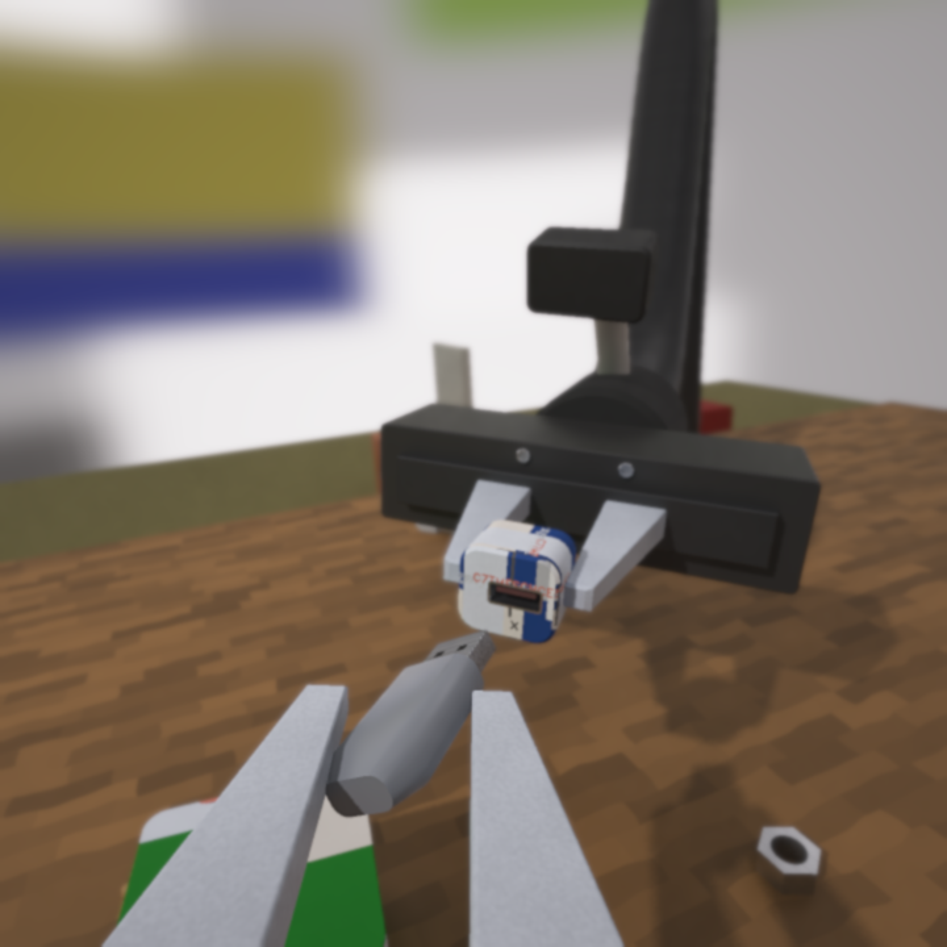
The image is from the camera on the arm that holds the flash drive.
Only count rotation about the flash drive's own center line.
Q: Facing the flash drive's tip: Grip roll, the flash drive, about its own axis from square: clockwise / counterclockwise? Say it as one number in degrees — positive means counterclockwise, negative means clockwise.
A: -30
